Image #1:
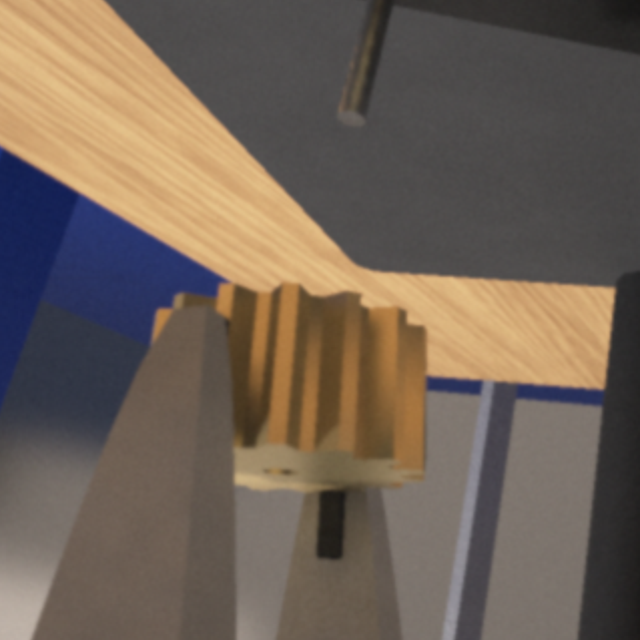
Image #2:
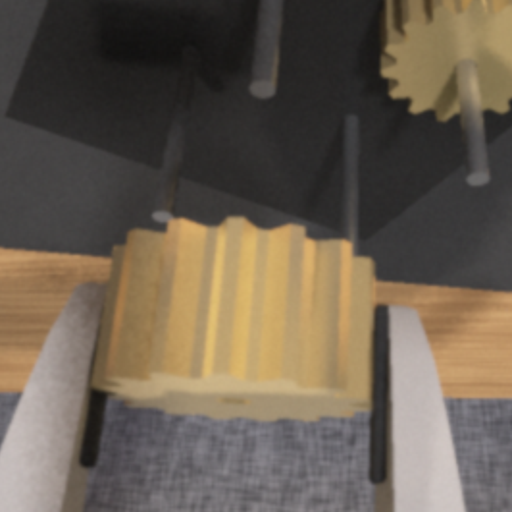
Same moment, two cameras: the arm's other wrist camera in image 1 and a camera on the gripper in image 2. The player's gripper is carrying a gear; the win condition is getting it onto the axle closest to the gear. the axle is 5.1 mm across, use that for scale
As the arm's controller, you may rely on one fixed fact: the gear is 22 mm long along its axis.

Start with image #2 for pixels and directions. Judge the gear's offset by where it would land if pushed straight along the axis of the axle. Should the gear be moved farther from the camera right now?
Yes
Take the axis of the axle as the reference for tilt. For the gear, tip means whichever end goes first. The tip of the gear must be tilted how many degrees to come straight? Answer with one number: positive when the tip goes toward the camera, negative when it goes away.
-10°
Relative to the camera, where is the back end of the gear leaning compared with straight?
Away from the camera
